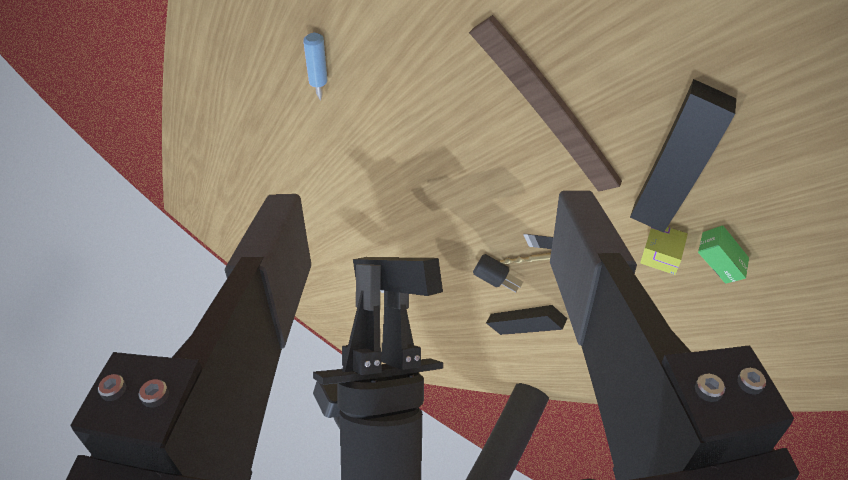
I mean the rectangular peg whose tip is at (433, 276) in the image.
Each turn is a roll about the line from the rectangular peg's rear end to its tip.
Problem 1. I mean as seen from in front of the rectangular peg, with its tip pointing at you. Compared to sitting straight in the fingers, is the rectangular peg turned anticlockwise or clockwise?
Anticlockwise
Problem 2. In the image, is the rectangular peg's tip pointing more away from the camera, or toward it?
Toward
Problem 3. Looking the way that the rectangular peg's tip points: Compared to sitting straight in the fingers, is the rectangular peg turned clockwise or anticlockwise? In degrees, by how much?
Clockwise, 11°
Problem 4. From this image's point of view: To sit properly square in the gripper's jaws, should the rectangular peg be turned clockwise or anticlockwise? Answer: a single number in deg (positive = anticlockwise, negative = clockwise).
-11
